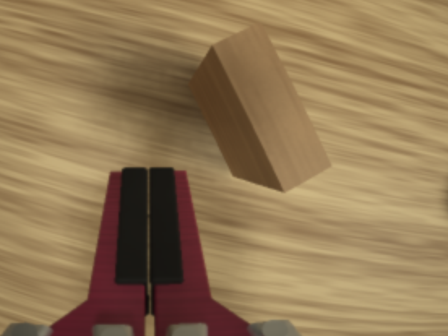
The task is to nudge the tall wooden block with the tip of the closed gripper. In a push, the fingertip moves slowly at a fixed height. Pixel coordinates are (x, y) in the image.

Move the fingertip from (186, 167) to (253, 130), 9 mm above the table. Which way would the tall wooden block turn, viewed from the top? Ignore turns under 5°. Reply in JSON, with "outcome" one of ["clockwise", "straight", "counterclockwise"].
{"outcome": "counterclockwise"}
